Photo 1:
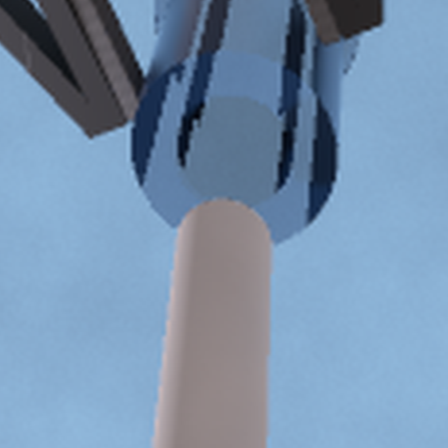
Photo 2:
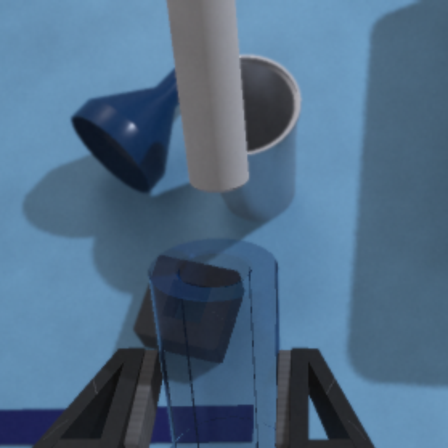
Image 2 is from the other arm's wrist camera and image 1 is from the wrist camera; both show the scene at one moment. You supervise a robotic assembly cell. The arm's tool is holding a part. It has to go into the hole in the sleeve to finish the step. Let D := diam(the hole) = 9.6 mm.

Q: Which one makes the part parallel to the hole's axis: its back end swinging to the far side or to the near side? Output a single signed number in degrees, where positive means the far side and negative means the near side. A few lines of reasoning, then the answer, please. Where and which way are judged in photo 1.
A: Leading end at (224, 241)
30 mm back along its center line: (211, 435)
If it were straight, that would be at (193, 432)
The difference has a component of 0.3 px to the near side
At about 12.95 px/mm, that's 0.3 / 12.95 = 0.0 mm
Its back end leans asin(0.0 / 30) = 0° that way
So: 0
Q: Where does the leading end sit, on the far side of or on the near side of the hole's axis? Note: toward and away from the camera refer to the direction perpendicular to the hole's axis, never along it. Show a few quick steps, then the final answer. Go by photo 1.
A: Photo 1: leading end at (224, 241), hole at (234, 154)
Photo 2: leading end at (219, 182), hole at (213, 268)
Let g be the gap along the axis, d the offset away from photo 1's camera, and s the offset to the right in photo 1
s ≈ 0.3 mm
In photo 1 it looks 6.7 mm out along the axis: 0.38 g + 0.92 d = 6.7
In photo 2 it looks 10.6 mm out along the axis: 0.88 g + 0.36 d + 0.32 s = 10.6
Solving: g = 10.8 mm, d = 2.8 mm
So: Far side
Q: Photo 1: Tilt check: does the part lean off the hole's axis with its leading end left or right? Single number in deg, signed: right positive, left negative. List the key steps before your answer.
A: Leading end at (224, 241)
30 mm back along its center line: (211, 435)
If it were straight, that would be at (193, 432)
The difference has a component of 18.3 px right
At about 15.17 px/mm, that's 18.3 / 15.17 = 1.2 mm
Its back end leans asin(1.2 / 30) = 2° that way, so its leading end points left
So: -2
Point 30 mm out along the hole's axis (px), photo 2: (193, 21)
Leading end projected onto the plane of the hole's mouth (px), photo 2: (224, 258)
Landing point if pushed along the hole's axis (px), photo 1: (233, 187)
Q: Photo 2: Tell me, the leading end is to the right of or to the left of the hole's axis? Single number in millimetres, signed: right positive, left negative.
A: 1.6
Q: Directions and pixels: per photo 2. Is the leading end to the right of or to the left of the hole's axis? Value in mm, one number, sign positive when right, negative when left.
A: 1.6
